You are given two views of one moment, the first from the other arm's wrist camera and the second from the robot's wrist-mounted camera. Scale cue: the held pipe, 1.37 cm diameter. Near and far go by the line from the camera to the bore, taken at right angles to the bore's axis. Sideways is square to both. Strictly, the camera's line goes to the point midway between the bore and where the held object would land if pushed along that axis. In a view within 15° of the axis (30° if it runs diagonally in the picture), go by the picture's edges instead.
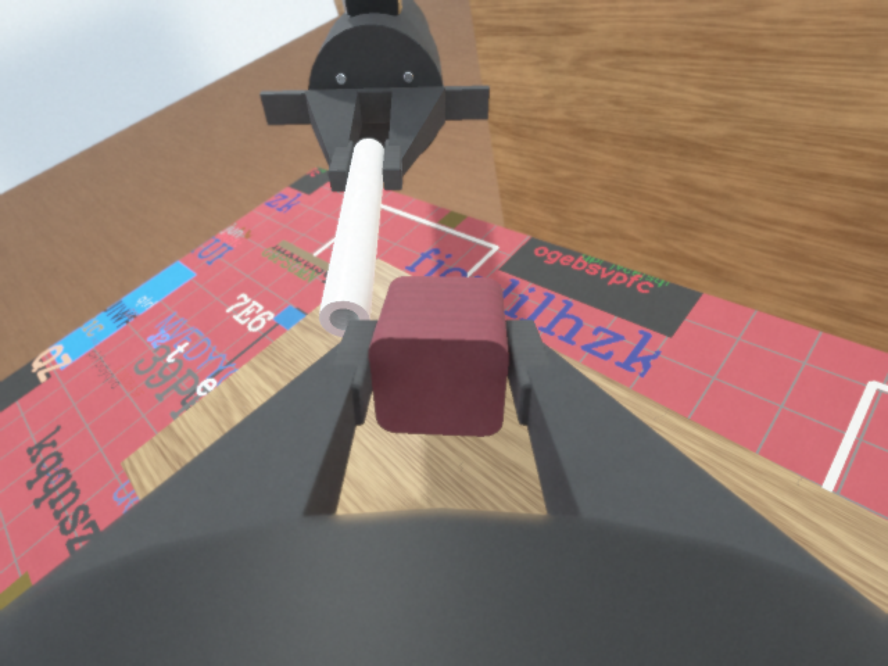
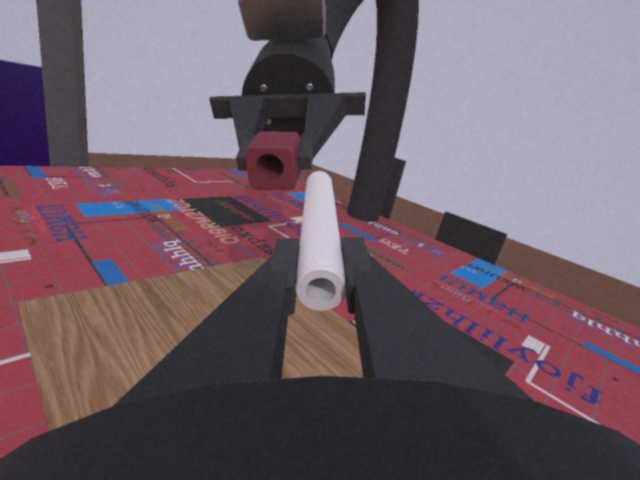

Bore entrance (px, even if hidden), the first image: (446, 316)
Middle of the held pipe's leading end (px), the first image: (344, 319)
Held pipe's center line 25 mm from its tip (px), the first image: (352, 265)
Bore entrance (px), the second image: (269, 167)
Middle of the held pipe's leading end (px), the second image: (319, 183)
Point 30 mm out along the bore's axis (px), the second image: (256, 191)
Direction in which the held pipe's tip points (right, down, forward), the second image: [0.00, -0.42, 0.91]
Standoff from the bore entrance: 6.7 mm
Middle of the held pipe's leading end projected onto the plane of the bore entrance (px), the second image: (320, 178)
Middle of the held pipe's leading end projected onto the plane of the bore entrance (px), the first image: (338, 333)
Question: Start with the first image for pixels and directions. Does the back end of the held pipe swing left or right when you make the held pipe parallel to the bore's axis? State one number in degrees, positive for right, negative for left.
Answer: 9
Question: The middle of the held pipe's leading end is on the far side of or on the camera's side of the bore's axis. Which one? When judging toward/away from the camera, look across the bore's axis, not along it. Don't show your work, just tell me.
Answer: Far side
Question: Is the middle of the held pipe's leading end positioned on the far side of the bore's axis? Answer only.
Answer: Yes
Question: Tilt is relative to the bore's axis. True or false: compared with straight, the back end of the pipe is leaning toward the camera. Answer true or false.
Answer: true
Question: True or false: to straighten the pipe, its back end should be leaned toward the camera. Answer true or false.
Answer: false
